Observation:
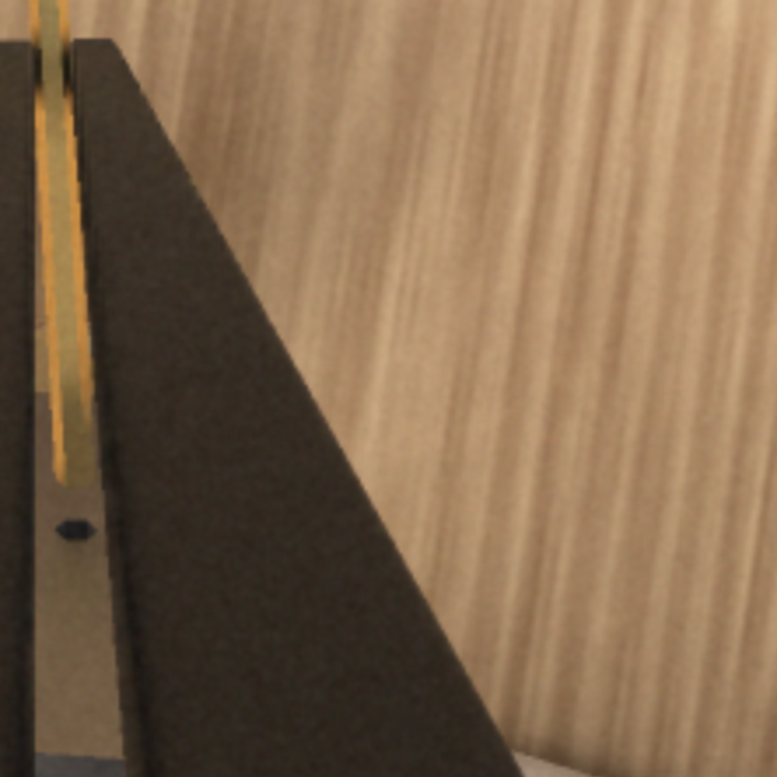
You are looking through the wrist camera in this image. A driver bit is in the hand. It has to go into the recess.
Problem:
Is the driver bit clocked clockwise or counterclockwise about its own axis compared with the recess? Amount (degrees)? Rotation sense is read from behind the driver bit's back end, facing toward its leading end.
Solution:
Can't tell exactly from this view: somewhere between 14° clockwise and 22° counterclockwise. I'd look again from closer, or from another side.

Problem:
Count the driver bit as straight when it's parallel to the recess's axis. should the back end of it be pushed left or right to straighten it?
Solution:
right

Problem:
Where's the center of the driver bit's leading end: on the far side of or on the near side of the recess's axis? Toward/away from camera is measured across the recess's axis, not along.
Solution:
Far side

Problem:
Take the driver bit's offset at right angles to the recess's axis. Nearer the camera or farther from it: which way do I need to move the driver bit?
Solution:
Nearer the camera.

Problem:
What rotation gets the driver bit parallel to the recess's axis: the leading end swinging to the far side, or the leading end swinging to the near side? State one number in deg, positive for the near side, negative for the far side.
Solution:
0
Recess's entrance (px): (76, 529)
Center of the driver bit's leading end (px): (75, 481)
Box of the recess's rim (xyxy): [55, 519, 96, 540]
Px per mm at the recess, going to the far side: 5.3
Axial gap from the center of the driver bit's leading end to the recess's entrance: 2.9 mm
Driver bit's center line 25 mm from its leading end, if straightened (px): (71, 244)
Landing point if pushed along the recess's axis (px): (76, 509)
